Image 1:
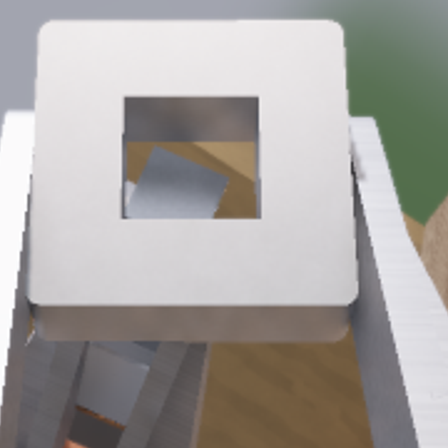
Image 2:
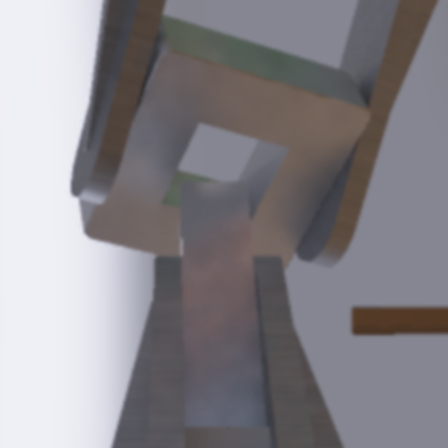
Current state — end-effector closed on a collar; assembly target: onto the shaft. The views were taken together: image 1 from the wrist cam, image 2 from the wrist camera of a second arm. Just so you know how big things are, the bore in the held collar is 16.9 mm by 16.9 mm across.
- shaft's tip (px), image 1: (176, 196)
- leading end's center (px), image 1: (190, 200)
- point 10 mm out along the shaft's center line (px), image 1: (184, 169)
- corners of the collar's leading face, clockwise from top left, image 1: (48, 70), (333, 70), (348, 342), (34, 341)
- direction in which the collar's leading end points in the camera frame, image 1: [0.02, 0.47, 0.88]
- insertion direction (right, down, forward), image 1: [-0.09, 0.39, 0.92]
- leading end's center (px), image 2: (224, 176)
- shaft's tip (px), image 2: (212, 207)
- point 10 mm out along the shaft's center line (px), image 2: (211, 172)
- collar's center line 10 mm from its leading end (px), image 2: (214, 144)
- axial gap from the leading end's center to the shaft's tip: 6.2 mm
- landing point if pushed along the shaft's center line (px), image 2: (226, 197)
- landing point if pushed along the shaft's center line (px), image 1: (185, 215)
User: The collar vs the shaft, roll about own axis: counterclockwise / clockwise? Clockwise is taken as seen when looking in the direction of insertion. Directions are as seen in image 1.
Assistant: counterclockwise
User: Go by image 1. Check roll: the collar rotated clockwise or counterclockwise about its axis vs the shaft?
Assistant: counterclockwise
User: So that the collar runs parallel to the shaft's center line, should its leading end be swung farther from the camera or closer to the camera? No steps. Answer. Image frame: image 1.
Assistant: farther
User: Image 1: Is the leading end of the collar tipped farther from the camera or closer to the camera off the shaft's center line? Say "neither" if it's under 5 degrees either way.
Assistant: neither
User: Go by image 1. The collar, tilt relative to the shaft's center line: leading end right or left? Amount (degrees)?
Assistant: 8 degrees right
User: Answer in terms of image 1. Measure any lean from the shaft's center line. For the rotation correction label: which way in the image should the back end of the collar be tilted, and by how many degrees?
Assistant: Right, 8°
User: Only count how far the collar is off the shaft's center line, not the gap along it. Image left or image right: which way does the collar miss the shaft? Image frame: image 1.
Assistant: Image right
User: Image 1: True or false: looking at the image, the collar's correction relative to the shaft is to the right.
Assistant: False
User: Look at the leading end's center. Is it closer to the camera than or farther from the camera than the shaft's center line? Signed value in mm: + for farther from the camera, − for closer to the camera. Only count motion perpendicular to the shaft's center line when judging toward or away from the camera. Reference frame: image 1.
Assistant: -2.2
